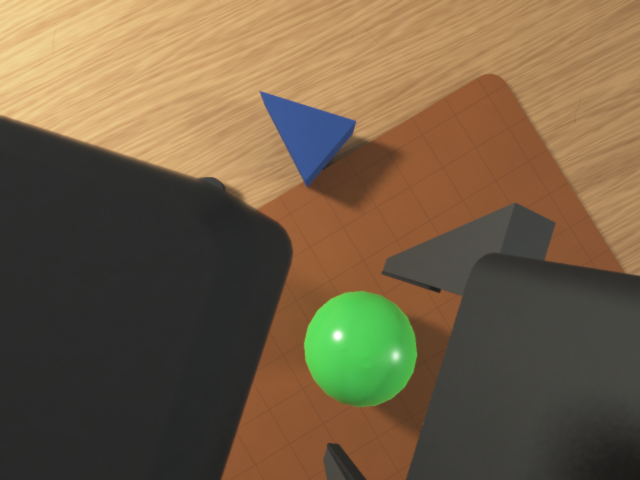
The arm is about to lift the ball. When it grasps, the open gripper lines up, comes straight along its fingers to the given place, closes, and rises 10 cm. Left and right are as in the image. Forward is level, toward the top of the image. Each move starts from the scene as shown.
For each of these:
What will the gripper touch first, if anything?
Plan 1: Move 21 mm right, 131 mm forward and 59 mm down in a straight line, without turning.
Nothing
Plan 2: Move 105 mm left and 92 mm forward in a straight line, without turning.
Nothing
